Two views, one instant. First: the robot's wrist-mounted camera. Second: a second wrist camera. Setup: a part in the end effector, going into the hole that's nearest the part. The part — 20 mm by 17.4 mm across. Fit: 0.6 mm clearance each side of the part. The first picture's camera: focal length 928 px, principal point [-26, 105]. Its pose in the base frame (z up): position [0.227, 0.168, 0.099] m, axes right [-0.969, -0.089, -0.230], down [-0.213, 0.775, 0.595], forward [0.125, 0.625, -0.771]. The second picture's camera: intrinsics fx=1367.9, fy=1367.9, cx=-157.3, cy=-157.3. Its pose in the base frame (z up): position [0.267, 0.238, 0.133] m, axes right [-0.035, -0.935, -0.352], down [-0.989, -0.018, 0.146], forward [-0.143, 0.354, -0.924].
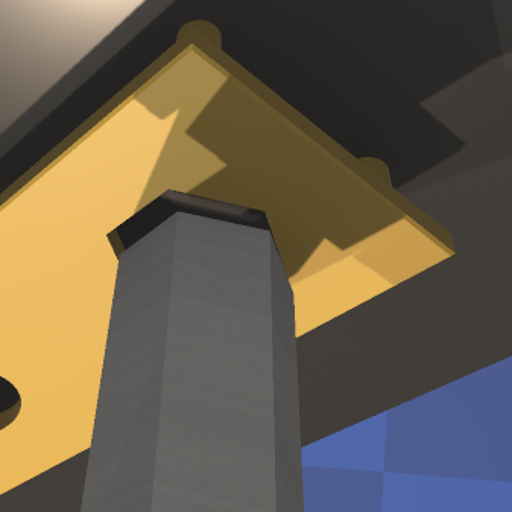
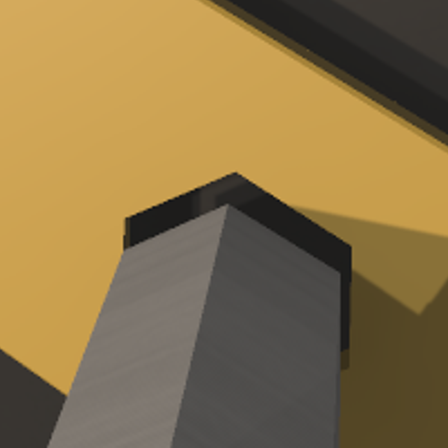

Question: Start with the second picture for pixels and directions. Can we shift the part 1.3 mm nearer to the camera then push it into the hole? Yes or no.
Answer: Yes. It's already straight, so go ahead.
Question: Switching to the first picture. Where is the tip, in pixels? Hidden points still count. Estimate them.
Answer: [205, 270]
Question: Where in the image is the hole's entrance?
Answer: [195, 256]
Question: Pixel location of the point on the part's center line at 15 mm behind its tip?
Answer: [200, 376]
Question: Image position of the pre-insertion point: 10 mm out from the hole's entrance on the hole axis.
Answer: [191, 322]
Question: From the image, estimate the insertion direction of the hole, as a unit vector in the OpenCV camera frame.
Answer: [0.23, -0.59, 0.77]
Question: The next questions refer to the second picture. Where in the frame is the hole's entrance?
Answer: [233, 292]
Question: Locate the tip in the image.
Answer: [230, 315]
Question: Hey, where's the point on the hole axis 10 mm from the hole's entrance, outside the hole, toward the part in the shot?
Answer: [222, 349]
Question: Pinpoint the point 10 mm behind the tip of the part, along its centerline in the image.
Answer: [218, 375]
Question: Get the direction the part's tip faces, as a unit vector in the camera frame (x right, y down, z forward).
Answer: [0.35, -0.15, 0.92]
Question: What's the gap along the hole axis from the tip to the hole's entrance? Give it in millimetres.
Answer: 1.7 mm
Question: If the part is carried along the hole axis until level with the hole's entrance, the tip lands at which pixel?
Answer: [232, 305]
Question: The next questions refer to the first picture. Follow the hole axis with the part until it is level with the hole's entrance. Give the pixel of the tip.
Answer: [206, 259]
